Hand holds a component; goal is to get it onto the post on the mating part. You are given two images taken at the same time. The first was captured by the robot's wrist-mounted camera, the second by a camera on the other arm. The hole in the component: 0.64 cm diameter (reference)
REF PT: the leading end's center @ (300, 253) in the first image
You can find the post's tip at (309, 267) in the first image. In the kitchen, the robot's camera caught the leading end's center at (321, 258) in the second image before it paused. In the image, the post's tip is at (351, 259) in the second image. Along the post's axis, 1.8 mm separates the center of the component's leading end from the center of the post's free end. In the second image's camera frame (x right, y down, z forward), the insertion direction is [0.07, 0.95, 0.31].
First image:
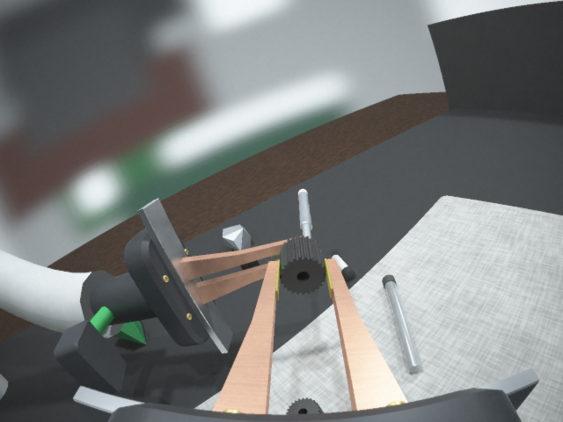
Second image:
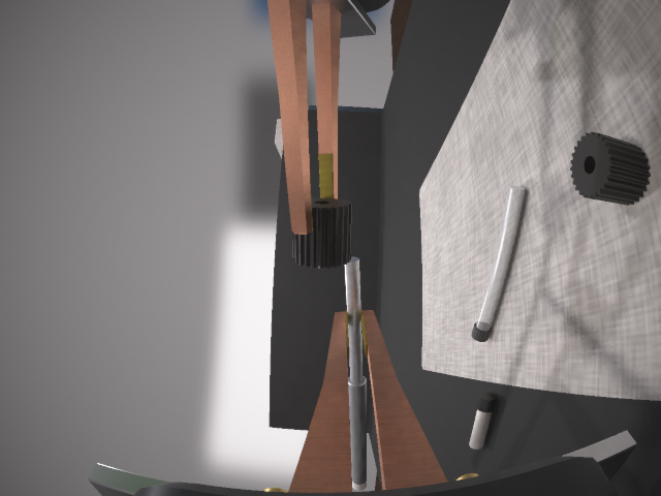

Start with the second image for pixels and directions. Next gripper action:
Tilt the component's back end 5° left, pivoting on its leading end. Shift the component 11.9 mm right and 1.3 mm farther from the camera. Then slide it straight on.

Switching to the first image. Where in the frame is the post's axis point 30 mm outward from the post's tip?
(312, 298)

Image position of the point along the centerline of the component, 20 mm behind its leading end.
(302, 273)

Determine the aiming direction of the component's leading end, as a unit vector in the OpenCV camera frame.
[0.00, -0.39, 0.92]

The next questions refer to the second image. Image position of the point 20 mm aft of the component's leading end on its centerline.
(322, 208)

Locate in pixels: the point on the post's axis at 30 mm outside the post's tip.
(347, 184)

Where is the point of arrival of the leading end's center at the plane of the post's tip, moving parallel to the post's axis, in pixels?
(322, 262)

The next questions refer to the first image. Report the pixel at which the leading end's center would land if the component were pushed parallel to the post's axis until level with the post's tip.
(300, 251)

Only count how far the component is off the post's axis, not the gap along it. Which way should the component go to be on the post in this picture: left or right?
right

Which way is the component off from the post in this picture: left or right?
left
